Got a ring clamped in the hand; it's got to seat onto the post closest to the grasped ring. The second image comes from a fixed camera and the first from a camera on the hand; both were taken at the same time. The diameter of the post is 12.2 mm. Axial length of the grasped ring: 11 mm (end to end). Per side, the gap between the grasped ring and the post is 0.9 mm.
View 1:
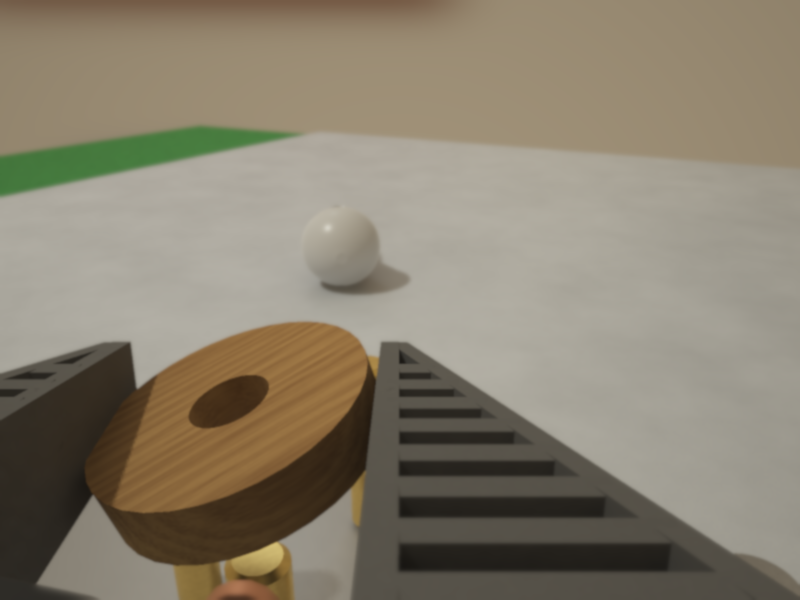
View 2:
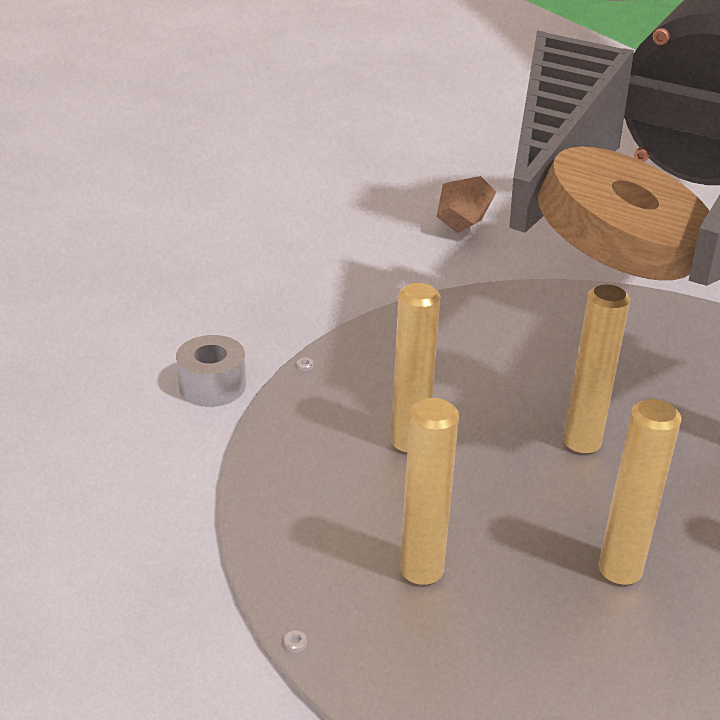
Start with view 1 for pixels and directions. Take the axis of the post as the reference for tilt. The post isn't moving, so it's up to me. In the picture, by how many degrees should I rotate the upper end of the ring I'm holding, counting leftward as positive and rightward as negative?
-17°

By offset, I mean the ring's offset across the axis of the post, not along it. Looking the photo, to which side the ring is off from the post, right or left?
Right

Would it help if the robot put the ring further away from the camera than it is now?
No

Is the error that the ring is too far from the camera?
Yes
